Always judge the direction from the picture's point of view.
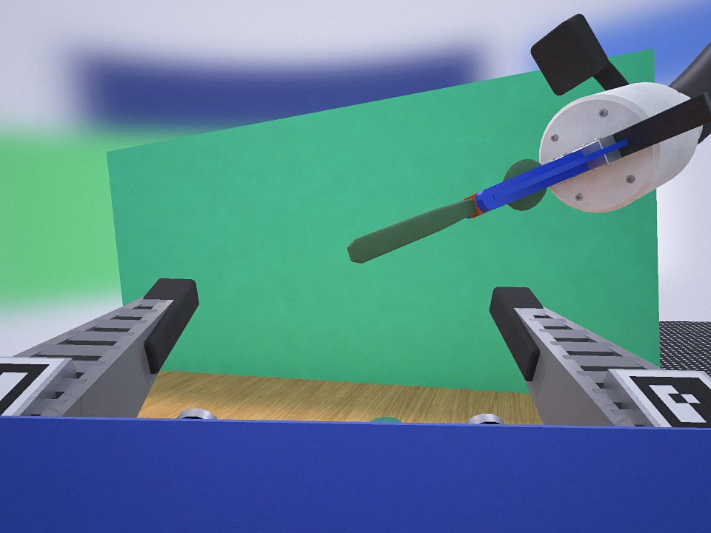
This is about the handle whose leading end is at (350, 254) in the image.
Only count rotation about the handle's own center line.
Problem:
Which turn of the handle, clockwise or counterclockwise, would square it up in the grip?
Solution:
counterclockwise
